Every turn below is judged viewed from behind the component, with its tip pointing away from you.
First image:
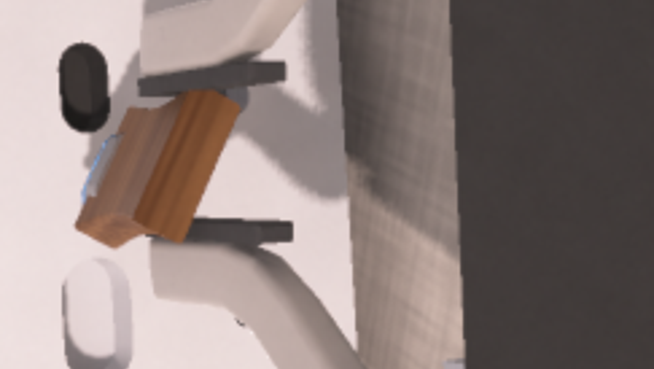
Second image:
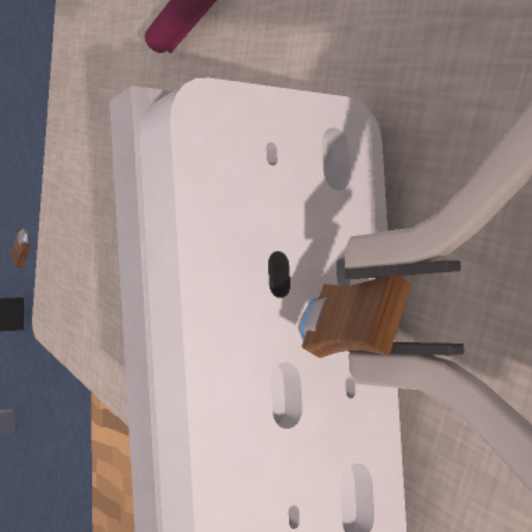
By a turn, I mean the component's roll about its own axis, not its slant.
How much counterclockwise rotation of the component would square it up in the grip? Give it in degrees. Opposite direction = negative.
30
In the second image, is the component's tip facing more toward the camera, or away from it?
Away
